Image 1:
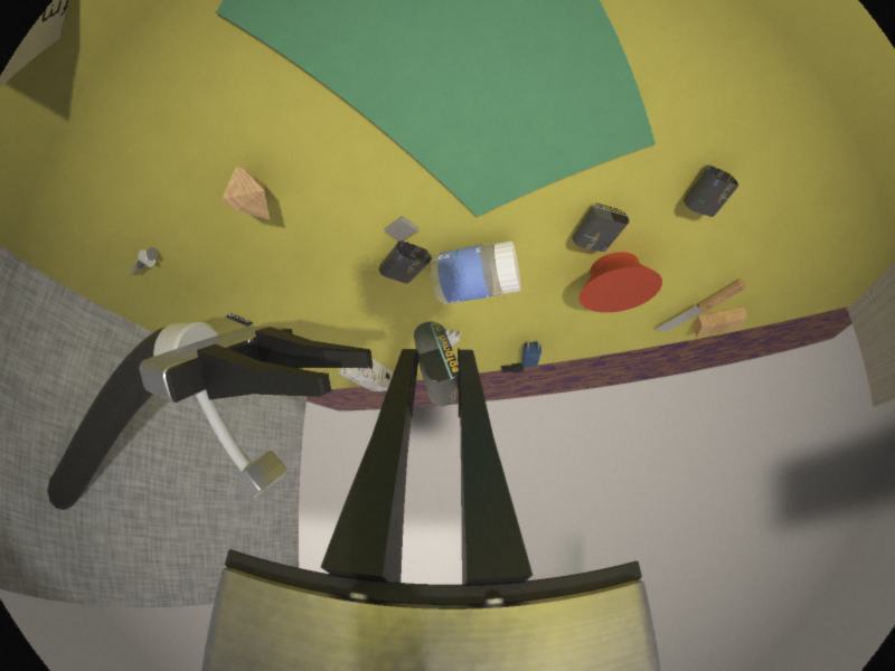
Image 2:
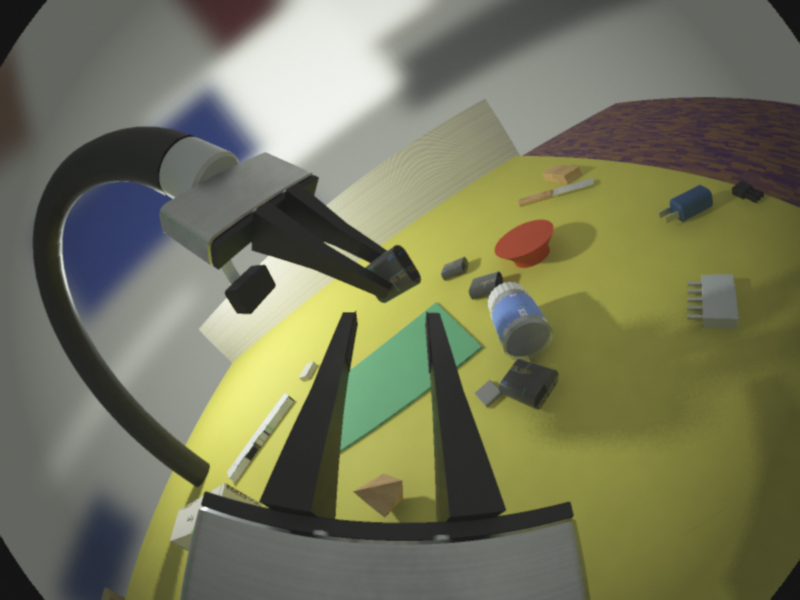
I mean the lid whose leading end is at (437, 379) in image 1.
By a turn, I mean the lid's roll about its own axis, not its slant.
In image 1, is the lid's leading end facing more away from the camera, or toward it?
Away
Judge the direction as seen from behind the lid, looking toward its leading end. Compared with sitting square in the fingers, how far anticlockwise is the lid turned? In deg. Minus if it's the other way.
19.7
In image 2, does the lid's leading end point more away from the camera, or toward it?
Toward
